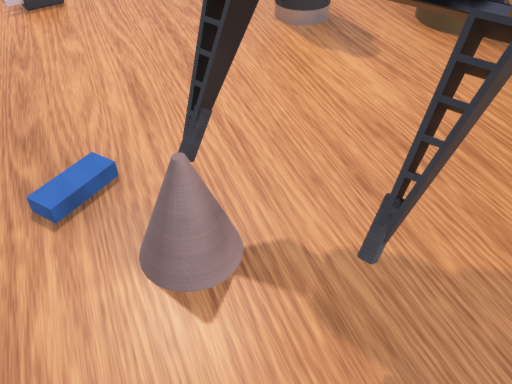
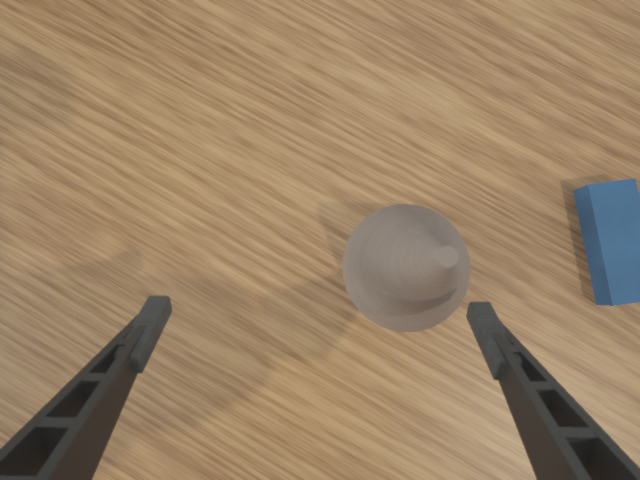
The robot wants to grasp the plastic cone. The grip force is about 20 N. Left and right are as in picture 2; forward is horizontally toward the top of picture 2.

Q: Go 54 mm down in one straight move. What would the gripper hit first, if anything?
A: The plastic cone
